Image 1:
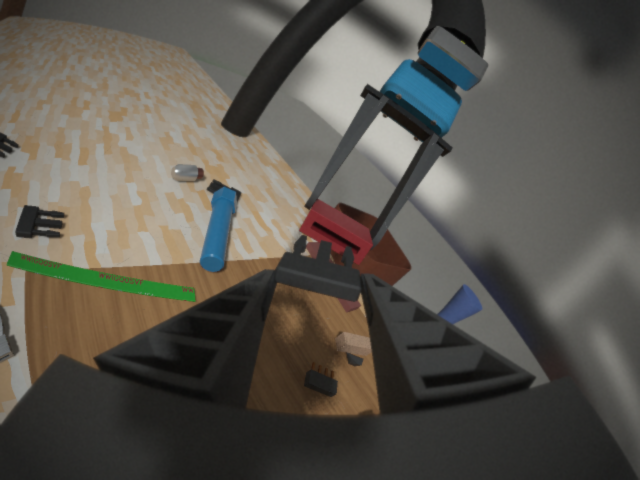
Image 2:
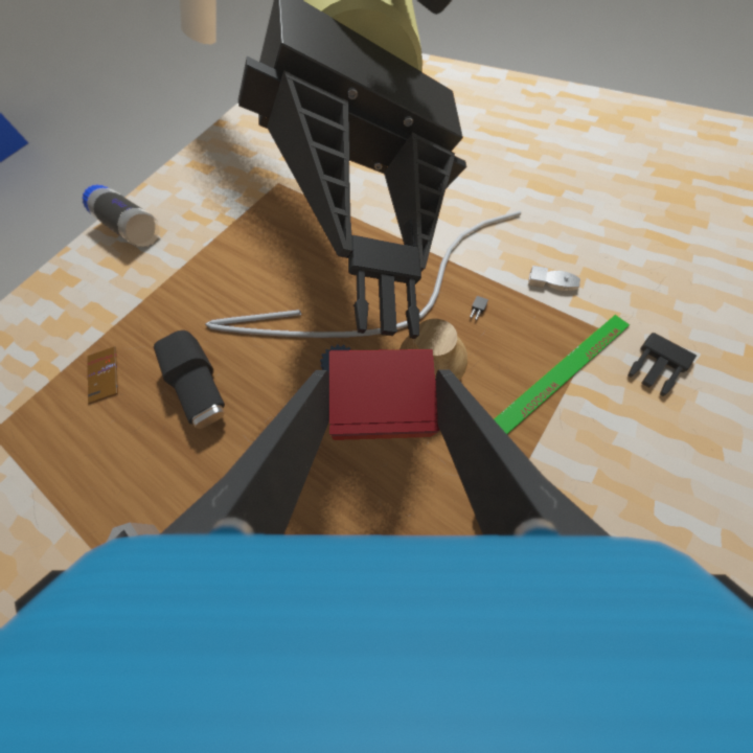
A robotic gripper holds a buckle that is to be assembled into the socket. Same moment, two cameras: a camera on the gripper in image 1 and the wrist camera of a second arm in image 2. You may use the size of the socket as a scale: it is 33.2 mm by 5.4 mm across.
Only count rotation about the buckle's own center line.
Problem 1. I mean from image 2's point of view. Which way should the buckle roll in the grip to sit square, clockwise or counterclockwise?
Clockwise
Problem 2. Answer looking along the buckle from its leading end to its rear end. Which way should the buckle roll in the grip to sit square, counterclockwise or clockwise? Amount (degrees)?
Clockwise, 11.0 degrees
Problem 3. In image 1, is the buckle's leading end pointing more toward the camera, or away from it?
Away
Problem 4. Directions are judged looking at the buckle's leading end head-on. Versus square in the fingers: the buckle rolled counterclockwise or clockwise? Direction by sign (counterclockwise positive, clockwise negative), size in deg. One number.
11.0
